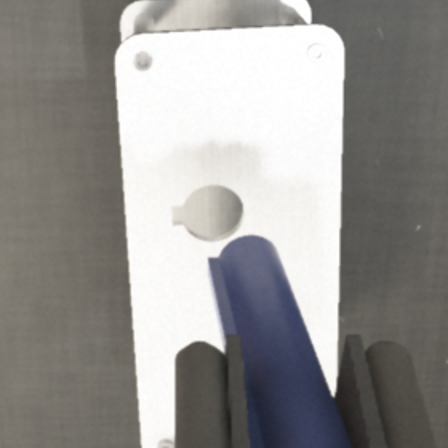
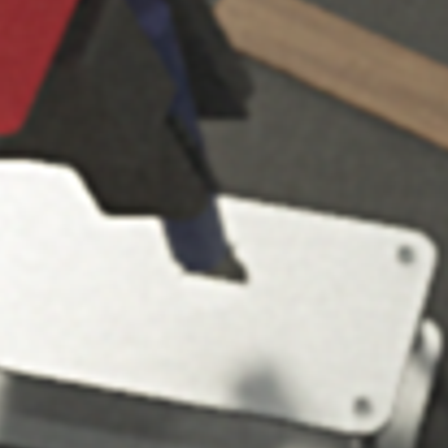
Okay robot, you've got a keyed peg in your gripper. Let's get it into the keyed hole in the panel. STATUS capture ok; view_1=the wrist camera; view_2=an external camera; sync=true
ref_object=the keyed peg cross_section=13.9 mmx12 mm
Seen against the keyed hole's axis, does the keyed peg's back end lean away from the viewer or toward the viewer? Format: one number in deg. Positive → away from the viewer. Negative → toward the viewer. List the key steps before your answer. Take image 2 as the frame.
Tip at [198, 245]
10 mm back along its center line: [190, 218]
If it were straight, that would be at [193, 216]
The difference has a component of 1.1 px toward the viewer
At about 4.44 px/mm, that's 1.1 / 4.44 = 0.2 mm
Its back end leans asin(0.2 / 10) = 1° that way, so its tip points away from the viewer
Answer: -1

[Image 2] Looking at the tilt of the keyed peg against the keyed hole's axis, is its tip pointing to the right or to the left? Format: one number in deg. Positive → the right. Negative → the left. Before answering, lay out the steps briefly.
Tip at [198, 245]
10 mm back along its center line: [190, 218]
If it were straight, that would be at [193, 216]
The difference has a component of 2.9 px to the left
At about 5.41 px/mm, that's 2.9 / 5.41 = 0.5 mm
Its back end leans asin(0.5 / 10) = 3° that way, so its tip points to the right
Answer: 3

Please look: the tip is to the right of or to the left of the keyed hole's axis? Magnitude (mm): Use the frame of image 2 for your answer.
left, 2.0 mm

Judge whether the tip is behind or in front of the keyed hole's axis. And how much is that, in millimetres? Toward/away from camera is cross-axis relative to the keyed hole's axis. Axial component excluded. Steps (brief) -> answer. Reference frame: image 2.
Image 2: tip at [198, 245], keyed hole at [214, 279]
Image 1: tip at [248, 262], keyed hole at [212, 213]
Let g be the gap along the axis, d the offset away from image 2's camera, and s the offset to the right in image 2
s ≈ -2.0 mm
In image 2 it looks 6.8 mm out along the axis: 0.54 g + 0.84 d = 6.8
In image 1 it looks 5.1 mm across the axis (right is positive): -0.96 d - 0.28 s = 5.1
Solving: g = 19.9 mm, d = -4.7 mm
Answer: in front, 4.7 mm

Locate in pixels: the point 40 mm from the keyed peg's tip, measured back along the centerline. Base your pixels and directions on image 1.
[297, 424]

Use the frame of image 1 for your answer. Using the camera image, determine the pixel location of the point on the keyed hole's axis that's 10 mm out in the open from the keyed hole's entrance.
[216, 237]

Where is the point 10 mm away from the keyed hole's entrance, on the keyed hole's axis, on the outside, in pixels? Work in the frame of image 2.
[209, 251]

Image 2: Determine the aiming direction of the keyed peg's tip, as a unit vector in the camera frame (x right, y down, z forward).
[0.08, 0.51, 0.85]

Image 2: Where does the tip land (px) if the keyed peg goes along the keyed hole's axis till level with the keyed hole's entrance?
[208, 301]

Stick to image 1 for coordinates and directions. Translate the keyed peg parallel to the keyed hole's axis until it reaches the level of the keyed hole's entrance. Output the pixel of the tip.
[236, 212]
